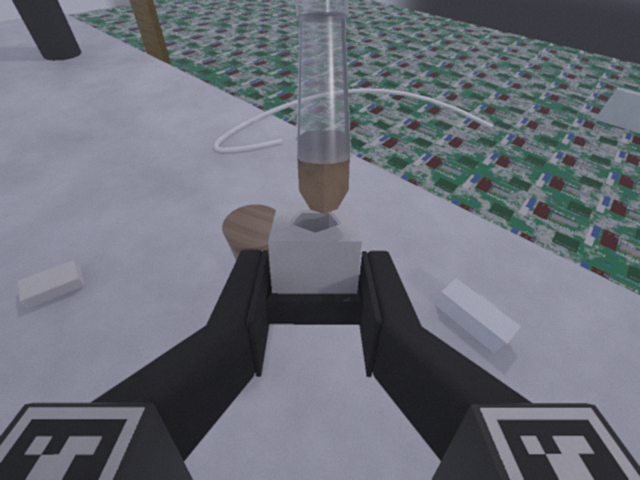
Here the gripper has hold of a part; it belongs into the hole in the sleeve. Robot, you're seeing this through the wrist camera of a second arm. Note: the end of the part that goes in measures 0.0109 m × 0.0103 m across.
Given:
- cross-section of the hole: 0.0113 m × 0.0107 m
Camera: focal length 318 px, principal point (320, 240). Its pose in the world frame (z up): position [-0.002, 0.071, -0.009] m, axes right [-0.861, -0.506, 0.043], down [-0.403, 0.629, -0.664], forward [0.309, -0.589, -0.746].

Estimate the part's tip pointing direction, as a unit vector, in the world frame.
[-0.20, 0.24, -0.95]
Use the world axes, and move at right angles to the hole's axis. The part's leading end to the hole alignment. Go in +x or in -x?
+x
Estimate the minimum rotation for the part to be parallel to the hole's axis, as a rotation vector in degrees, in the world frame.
[1, -1, -1]
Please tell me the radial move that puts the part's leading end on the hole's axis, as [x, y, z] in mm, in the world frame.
[2.3, -0.2, -0.5]
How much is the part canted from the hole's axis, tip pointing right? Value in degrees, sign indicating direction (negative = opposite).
+2
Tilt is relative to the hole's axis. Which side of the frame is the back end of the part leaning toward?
Left
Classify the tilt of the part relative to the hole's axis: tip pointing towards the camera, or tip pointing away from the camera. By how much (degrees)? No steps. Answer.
0°
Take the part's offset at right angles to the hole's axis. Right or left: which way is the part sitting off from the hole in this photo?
right
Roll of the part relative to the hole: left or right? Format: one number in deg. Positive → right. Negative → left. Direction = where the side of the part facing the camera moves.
0
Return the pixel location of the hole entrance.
(315, 219)
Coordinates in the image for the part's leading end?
(323, 207)
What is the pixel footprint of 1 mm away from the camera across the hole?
1.9
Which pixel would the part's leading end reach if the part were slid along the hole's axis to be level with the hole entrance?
(323, 222)
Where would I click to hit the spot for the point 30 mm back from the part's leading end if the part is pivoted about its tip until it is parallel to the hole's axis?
(327, 57)
